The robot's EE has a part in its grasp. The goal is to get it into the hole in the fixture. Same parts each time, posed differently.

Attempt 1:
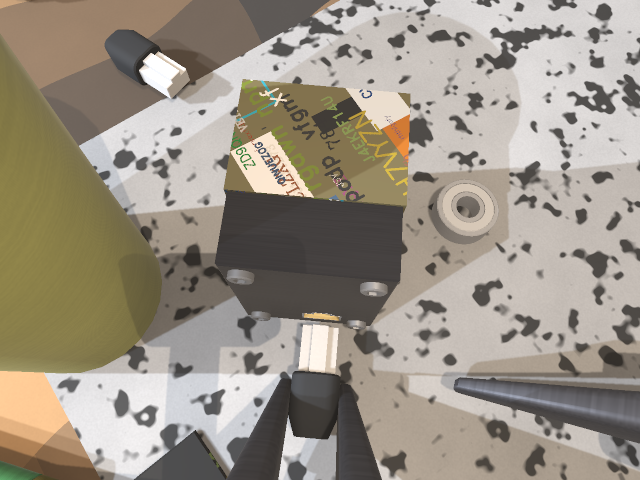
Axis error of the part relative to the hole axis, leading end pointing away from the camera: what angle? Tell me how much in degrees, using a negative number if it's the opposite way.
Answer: 0

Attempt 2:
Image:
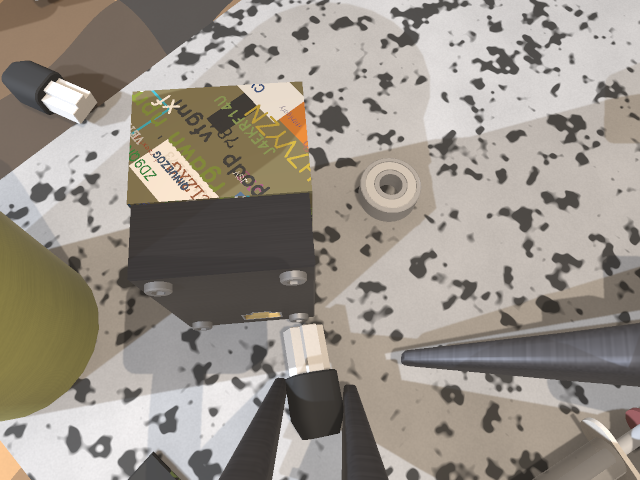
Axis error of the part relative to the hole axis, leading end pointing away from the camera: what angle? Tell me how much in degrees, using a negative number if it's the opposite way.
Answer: 0

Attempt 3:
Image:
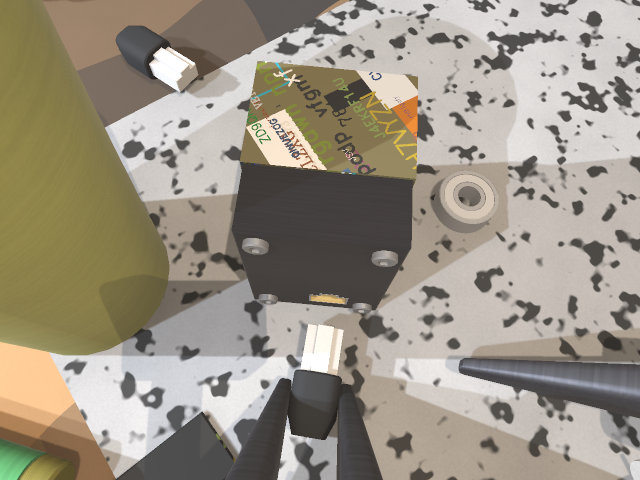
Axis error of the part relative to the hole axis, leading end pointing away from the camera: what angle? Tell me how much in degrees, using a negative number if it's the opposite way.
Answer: -2

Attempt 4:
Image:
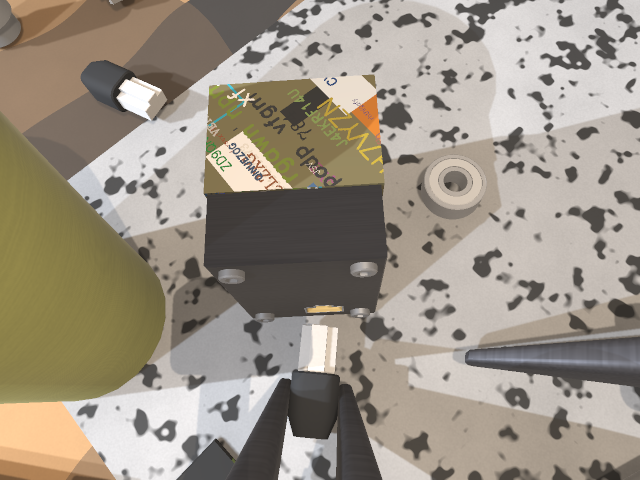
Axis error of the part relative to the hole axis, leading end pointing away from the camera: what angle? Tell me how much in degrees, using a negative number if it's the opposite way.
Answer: -1

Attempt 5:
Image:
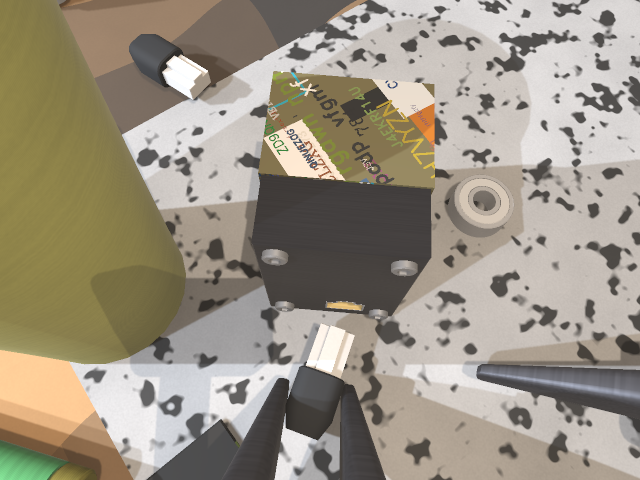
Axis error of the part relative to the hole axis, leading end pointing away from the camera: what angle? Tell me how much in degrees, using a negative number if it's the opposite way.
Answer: 1

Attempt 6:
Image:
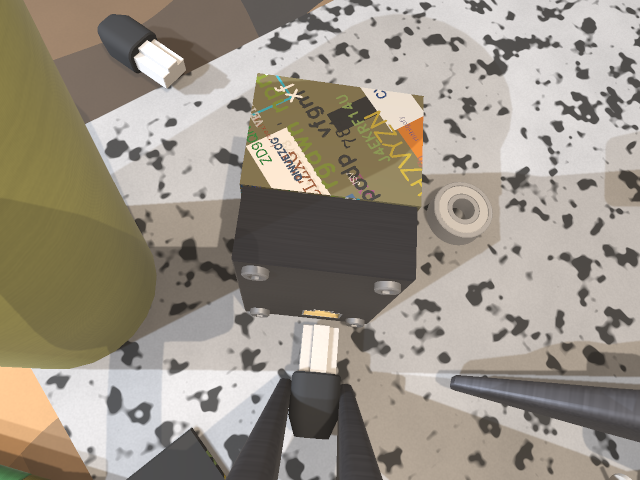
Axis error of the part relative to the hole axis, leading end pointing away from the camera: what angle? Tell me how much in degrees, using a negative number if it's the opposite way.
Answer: 0

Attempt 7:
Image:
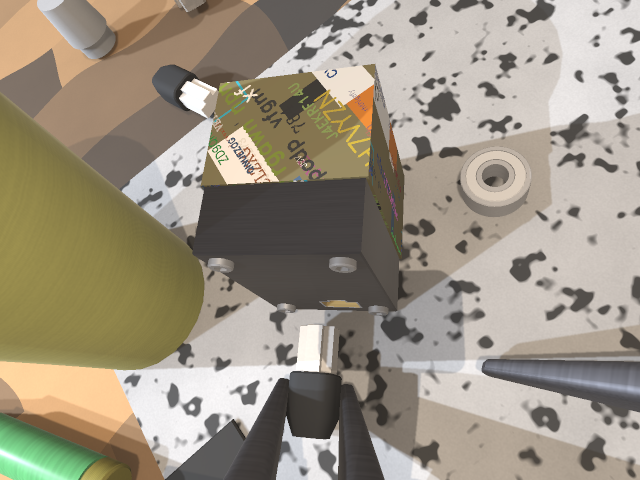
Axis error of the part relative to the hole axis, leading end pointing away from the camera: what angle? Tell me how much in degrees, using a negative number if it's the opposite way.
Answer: 0

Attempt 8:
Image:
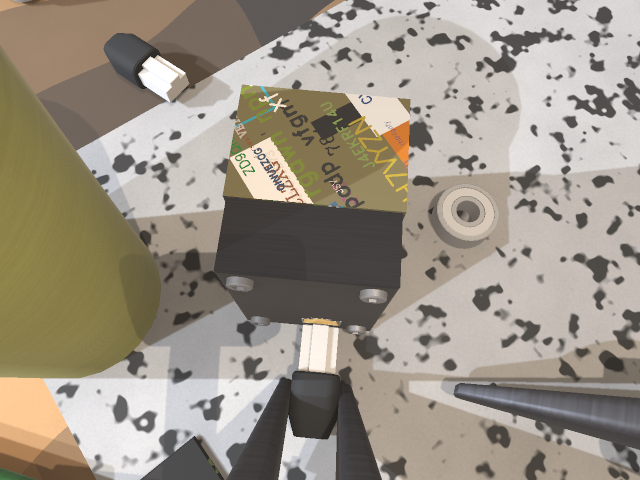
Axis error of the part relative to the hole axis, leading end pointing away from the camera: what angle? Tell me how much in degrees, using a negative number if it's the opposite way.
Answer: 0
